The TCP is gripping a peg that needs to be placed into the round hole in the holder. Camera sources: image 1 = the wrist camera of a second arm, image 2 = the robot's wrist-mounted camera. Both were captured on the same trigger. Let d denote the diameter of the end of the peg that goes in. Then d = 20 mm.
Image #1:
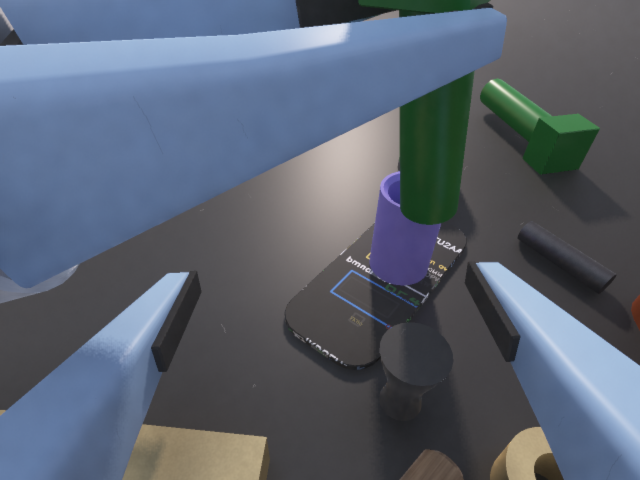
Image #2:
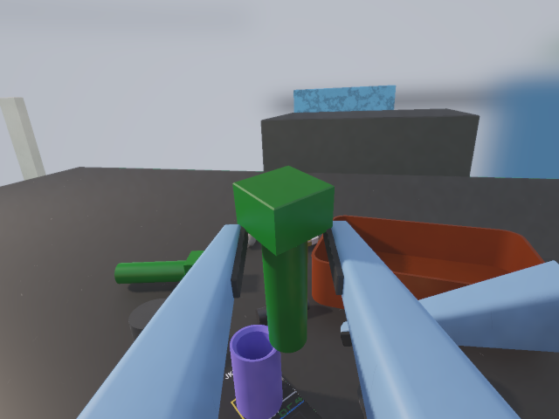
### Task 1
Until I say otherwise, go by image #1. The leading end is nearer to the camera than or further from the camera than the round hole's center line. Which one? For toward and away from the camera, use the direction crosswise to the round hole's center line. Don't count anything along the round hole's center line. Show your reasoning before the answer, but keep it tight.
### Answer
Image #1: leading end at (428, 205), round hole at (414, 189)
Image #2: leading end at (287, 336), round hole at (254, 341)
Let g be the gap along the axis, d the offset away from image #1's camera, and s the offset to the right in image #1
s ≈ 6.4 mm
In image #1 it looks -4.6 mm out along the axis: 0.83 g + 0.56 d - 0.01 s = -4.6
In image #2 it looks 17.4 mm across the axis (right is positive): -0.78 d + 0.63 s = 17.4
Solving: g = 6.1 mm, d = -17.1 mm
Answer: Nearer
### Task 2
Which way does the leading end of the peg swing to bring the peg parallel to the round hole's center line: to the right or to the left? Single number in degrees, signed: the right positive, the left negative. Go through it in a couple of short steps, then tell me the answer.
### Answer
Leading end at (428, 205)
50 mm back along its center line: (436, 65)
If it were straight, that would be at (465, 60)
The difference has a component of 26.8 px to the left
At about 3.74 px/mm, that's 26.8 / 3.74 = 7.2 mm
Its upper end leans asin(7.2 / 50) = 8° that way, so its leading end points to the right
Answer: -8
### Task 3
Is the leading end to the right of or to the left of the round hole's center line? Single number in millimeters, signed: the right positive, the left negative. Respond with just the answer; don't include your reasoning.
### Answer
6.4
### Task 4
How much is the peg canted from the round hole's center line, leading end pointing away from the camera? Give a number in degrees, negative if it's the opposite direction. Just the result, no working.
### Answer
5
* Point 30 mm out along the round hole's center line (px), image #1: (429, 119)
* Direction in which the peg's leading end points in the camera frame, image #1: [0.13, 0.69, 0.72]
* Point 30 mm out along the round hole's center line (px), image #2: (251, 294)
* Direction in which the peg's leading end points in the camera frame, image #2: [0.04, 0.87, 0.49]
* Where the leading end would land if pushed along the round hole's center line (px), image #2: (288, 345)
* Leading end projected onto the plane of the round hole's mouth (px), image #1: (425, 219)
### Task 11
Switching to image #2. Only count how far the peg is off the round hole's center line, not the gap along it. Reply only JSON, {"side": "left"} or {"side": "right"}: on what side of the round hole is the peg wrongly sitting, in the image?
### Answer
{"side": "right"}
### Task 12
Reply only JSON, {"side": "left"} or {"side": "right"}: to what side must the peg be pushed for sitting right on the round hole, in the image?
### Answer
{"side": "left"}
